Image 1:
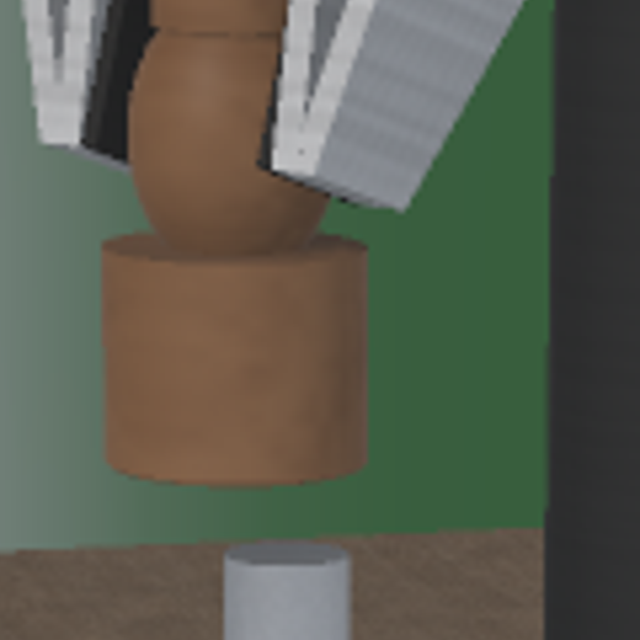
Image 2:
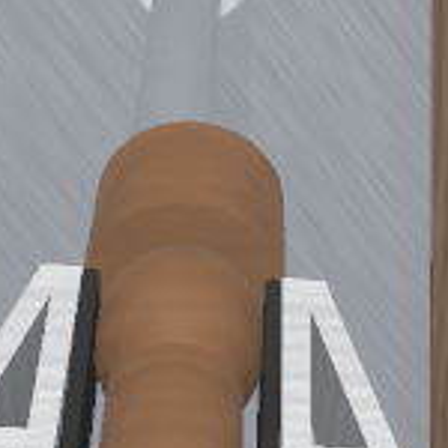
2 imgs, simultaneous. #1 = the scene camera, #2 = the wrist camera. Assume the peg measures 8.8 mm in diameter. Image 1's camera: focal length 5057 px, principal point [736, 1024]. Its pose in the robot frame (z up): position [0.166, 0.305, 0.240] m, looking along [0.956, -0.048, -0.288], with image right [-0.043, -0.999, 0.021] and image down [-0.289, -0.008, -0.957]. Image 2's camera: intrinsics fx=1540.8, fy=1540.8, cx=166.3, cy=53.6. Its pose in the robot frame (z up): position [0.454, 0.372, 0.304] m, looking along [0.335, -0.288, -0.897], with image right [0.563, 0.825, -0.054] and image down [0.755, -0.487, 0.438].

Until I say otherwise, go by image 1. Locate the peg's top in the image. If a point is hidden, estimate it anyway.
[286, 553]

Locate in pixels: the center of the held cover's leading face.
[236, 463]

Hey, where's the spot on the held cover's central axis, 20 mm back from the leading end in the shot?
[234, 175]

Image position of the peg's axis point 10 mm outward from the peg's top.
[285, 412]

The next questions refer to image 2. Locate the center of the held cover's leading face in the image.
[190, 201]

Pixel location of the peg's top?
[167, 186]

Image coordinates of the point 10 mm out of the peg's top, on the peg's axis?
[161, 239]

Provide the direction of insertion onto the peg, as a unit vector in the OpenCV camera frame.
[0.05, -0.44, 0.90]

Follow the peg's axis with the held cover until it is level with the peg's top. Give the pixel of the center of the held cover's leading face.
[192, 168]

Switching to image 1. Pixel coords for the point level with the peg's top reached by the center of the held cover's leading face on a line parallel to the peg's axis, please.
[237, 554]

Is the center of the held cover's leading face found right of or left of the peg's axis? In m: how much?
0.0034 m left

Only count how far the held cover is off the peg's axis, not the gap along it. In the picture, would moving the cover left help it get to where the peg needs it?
No

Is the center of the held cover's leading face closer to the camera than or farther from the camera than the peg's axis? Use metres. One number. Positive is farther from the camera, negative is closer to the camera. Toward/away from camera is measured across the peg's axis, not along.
-0.0002
